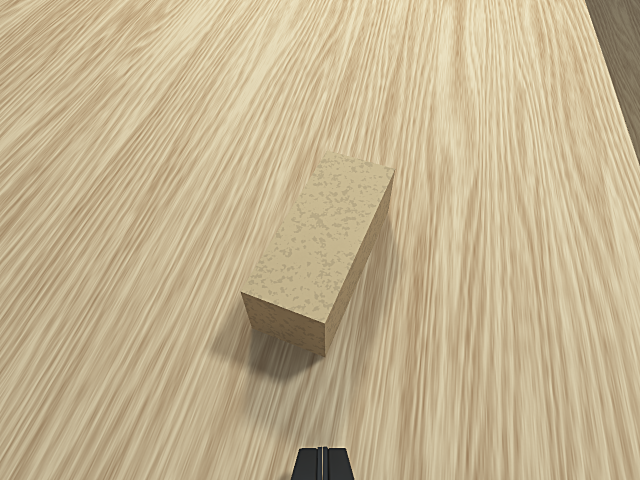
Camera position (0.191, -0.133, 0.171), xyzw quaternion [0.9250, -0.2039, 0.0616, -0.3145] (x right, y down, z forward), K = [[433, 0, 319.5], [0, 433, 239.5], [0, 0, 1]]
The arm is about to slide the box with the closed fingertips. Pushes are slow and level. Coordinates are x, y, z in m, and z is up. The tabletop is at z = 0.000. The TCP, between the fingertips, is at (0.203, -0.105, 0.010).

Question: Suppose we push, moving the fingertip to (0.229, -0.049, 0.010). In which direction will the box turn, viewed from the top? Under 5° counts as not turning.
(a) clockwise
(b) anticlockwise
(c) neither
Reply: c

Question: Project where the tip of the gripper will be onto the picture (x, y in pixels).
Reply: (324, 299)

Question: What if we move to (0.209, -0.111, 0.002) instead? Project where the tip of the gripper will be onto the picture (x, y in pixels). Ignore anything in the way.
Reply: (346, 471)

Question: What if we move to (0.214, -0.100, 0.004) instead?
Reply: (344, 435)
